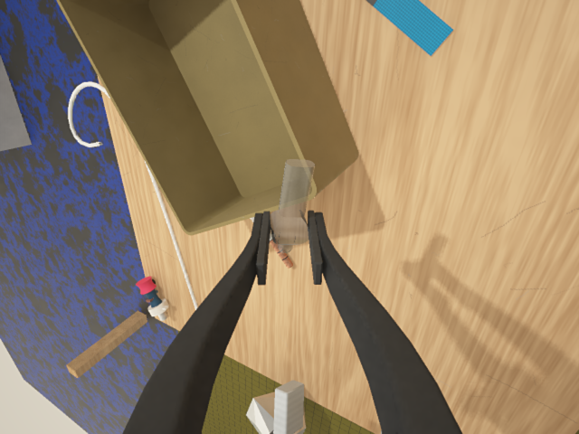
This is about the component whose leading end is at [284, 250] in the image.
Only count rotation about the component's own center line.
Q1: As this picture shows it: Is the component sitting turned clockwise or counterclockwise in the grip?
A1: Counterclockwise
